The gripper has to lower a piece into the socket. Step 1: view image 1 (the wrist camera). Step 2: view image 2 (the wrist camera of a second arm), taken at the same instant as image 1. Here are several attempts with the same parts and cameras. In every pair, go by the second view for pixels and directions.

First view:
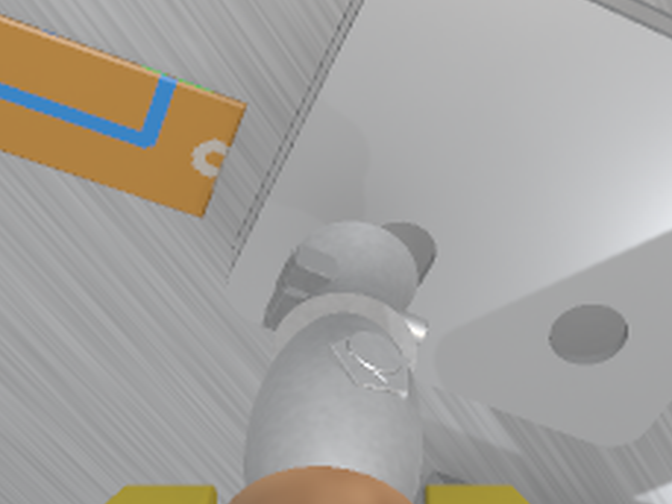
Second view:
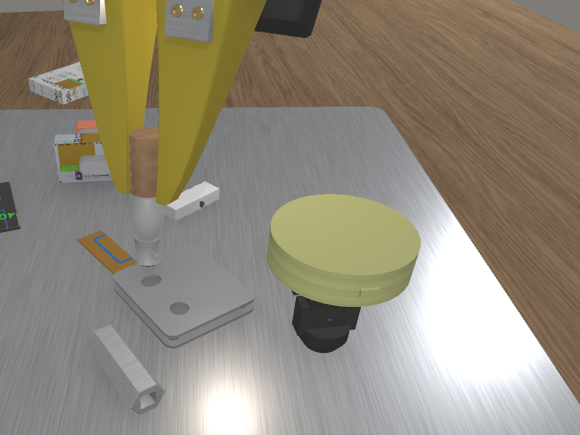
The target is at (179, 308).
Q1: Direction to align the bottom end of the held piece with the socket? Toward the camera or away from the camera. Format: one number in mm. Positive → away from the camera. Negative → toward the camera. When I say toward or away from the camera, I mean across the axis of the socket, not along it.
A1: -25.5

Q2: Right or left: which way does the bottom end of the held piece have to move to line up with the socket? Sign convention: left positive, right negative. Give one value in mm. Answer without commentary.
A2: -13.9

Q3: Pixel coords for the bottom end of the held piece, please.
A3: (148, 269)

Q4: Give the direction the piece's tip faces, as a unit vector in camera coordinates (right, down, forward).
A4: [0.01, 0.83, 0.56]

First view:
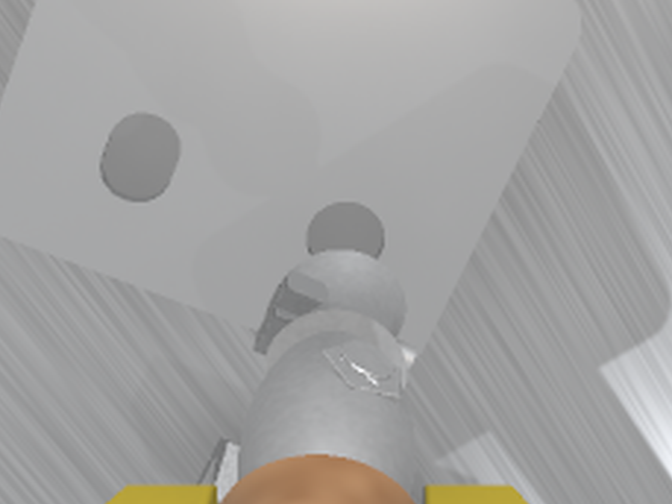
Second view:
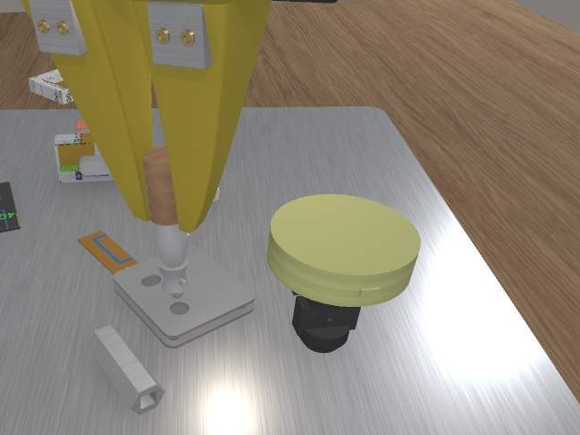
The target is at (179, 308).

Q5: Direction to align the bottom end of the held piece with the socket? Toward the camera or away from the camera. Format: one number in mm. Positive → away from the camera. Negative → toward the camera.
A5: 0.9

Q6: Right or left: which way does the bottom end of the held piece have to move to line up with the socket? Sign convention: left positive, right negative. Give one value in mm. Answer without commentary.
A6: -1.0

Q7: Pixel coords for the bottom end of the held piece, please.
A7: (177, 294)

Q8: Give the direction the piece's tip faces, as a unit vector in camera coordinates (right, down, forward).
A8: [0.11, 0.78, 0.62]

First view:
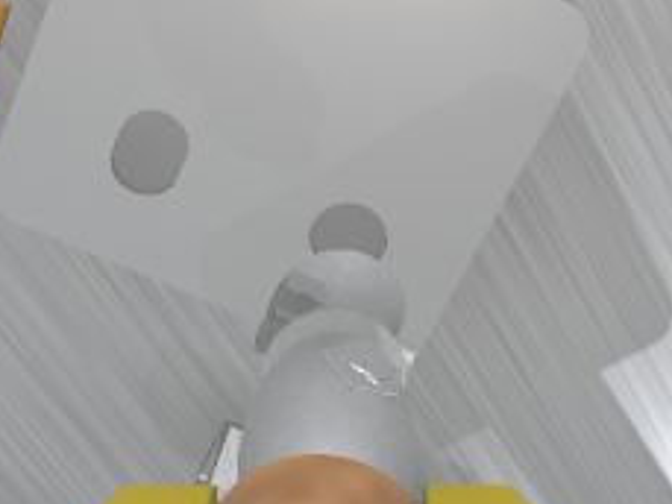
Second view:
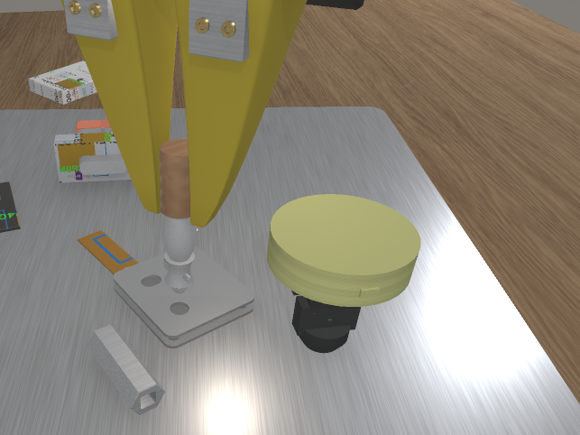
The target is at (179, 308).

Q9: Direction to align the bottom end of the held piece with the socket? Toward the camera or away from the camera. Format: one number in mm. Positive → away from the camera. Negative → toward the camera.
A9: 0.0

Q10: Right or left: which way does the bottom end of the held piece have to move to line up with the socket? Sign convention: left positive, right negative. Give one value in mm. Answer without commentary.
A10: 0.0

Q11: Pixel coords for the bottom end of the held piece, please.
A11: (179, 290)

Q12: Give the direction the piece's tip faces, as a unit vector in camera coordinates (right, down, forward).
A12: [0.03, 0.78, 0.62]
